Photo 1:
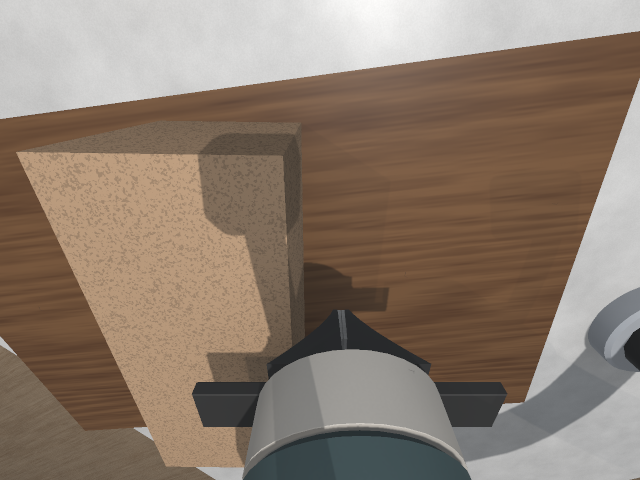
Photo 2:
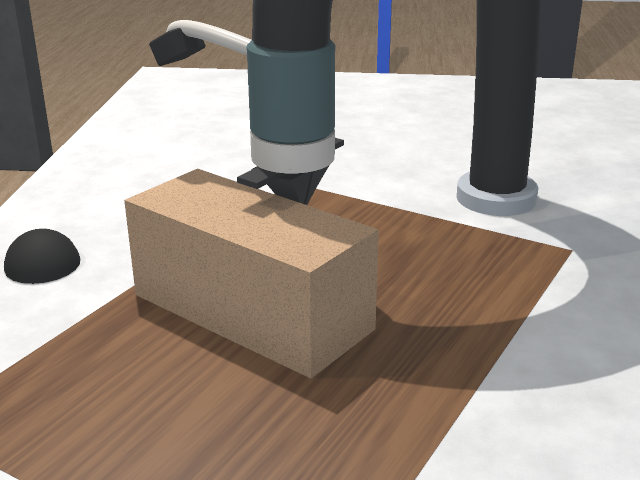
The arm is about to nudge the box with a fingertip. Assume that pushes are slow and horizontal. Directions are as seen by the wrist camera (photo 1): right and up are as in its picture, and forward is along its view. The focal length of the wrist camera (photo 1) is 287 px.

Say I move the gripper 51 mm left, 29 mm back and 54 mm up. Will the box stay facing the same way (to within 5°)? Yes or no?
No

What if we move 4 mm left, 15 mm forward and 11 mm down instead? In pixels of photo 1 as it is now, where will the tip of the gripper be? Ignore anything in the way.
[333, 331]

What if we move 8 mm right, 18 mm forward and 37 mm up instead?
[351, 254]

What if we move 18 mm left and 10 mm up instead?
[309, 303]

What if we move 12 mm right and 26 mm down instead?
[361, 366]

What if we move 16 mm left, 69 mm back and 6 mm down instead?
[306, 397]

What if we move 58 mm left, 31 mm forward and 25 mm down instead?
[251, 343]

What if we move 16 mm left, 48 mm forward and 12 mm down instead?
[314, 317]
